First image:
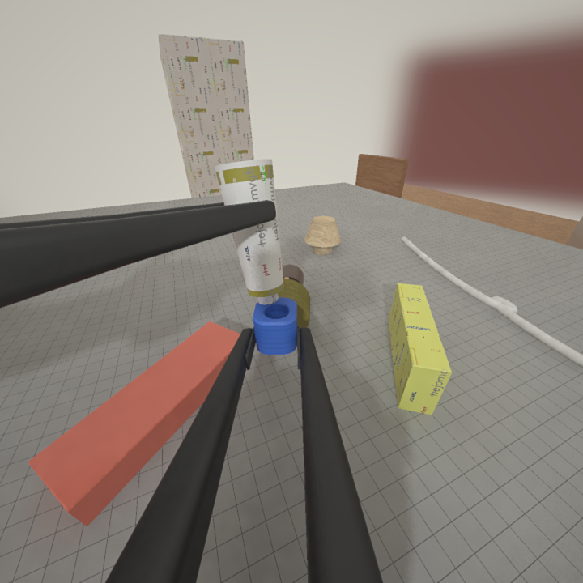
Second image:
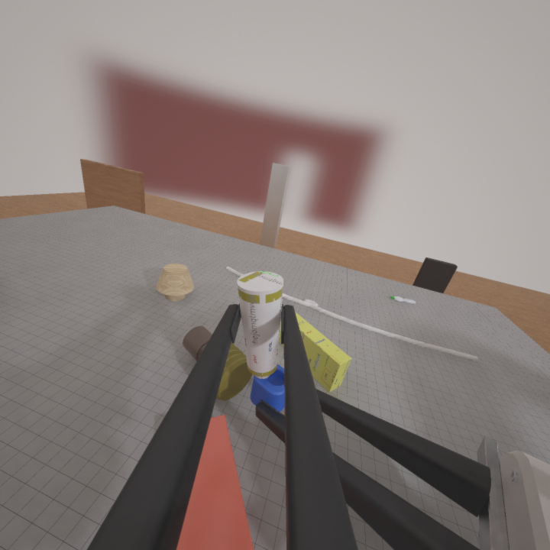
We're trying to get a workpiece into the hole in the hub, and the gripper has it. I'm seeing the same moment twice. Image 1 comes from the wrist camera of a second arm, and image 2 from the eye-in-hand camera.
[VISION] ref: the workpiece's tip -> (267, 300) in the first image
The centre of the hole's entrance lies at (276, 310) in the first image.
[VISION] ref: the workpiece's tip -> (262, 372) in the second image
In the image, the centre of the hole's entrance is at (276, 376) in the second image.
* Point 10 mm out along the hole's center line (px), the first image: (275, 295)
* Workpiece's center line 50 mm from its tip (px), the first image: (251, 208)
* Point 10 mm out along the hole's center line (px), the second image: (279, 366)
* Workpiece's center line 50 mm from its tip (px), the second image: (261, 310)
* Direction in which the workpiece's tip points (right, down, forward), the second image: [0.00, 0.91, 0.41]
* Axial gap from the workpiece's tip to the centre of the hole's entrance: 0.0011 m
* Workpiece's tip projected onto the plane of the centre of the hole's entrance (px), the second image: (262, 373)
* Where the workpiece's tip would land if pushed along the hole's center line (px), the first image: (268, 301)
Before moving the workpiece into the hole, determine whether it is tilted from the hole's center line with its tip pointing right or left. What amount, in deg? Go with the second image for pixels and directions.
Right, 9.8 degrees
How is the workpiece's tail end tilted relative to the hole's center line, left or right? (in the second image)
Left
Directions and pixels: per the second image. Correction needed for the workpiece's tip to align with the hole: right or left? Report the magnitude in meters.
Right, 0.0102 m
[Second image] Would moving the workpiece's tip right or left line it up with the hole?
Right
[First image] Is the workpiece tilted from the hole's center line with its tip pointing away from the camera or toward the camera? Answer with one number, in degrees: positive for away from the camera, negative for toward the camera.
-8.5
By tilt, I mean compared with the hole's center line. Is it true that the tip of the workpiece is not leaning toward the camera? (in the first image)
No
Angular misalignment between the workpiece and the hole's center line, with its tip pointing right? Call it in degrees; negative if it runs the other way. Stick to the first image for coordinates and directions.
5.0
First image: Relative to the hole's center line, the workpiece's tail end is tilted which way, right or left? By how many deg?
Left, 5.0 degrees
